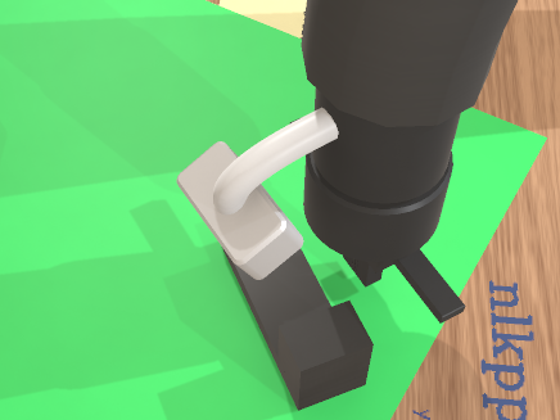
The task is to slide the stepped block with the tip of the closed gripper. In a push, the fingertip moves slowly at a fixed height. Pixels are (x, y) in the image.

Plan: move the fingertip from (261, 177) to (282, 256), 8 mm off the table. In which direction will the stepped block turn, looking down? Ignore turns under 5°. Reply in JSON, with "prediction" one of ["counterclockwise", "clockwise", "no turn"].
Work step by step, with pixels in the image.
In the image, it goes mostly down.
The center of mass is at (303, 323). Projected to the push's height, it's at (302, 330).
The push's line passes through the center of mass.
Pushing down, through the center of mass, slides it with almost no turn.
Answer: {"prediction": "no turn"}
